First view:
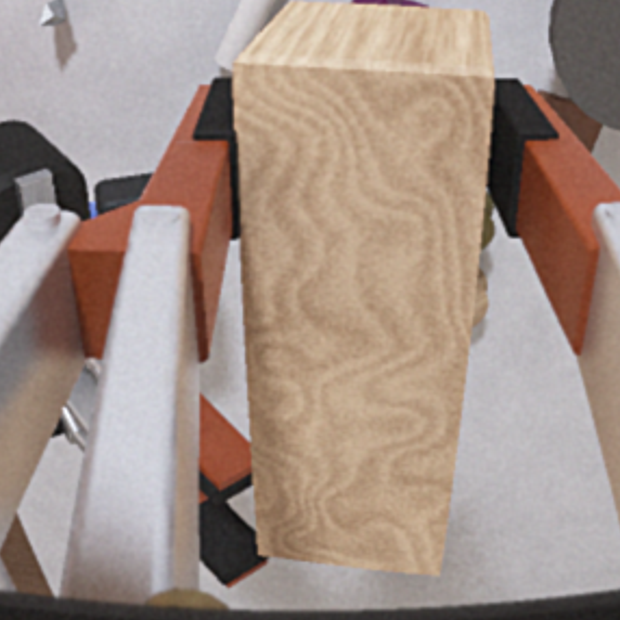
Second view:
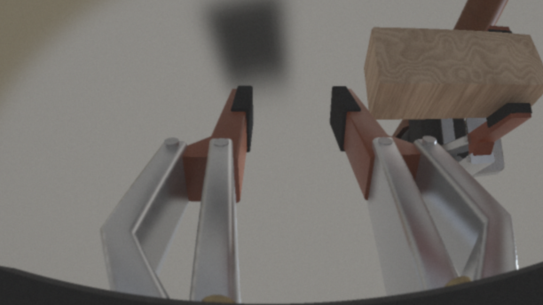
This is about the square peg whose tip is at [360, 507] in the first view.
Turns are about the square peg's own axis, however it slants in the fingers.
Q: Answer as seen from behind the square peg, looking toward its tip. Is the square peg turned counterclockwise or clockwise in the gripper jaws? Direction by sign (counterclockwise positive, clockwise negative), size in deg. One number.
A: -10.2

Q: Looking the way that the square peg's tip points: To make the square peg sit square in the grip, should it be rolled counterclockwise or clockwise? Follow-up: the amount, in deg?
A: 10.2° counterclockwise

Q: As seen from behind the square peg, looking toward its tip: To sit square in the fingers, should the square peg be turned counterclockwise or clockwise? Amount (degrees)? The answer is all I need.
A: 10.2° counterclockwise

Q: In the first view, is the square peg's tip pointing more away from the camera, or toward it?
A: away
